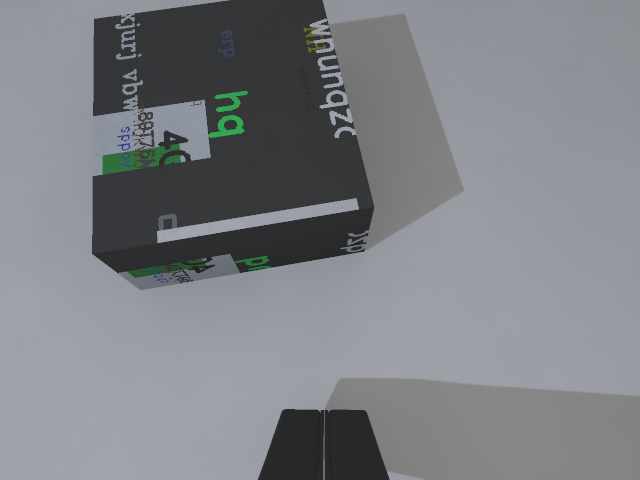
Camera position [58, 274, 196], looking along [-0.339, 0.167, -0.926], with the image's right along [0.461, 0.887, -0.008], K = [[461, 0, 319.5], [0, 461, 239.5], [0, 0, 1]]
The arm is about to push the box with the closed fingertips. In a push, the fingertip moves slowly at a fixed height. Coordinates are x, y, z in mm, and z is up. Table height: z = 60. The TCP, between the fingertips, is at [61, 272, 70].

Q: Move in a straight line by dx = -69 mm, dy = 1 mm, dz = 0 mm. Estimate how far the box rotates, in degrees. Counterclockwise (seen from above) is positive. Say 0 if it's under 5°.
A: -12

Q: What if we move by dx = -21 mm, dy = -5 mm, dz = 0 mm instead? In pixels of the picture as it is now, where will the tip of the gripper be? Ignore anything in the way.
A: [270, 371]
